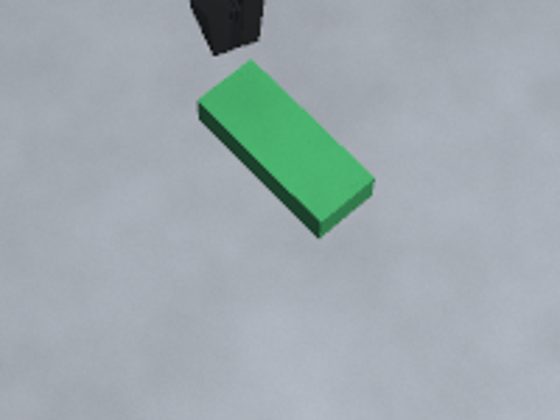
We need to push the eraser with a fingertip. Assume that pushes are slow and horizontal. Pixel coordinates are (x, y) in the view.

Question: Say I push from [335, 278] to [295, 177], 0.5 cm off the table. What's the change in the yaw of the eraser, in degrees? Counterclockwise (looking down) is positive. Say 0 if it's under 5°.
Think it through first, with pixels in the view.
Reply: In the view, it goes mostly up.
The center of mass is at [284, 147].
The push's line passes through the center of mass.
Pushing up, through the center of mass, slides it with almost no turn.
Answer: 0
